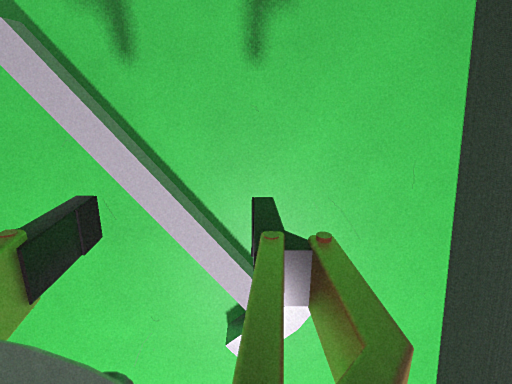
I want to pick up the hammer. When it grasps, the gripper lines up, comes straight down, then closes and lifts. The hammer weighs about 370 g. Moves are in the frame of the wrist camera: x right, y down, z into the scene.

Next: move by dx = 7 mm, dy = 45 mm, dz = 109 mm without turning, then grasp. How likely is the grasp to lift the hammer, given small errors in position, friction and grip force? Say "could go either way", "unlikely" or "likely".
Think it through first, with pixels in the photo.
Open fingertips: [177, 266] and [263, 267]
Their height above the table: 12 mm
Way in: clear.
The fingers overlap it by 5 mm from their tips.
Width at the pads: 43 mm
Once gripped, the pads press on it head-on.
Weight: about 370 g
Center of mass: [254, 300], 37 mm horizontally from the middle of where it's gripped
The pads can hold that.
Answer: likely
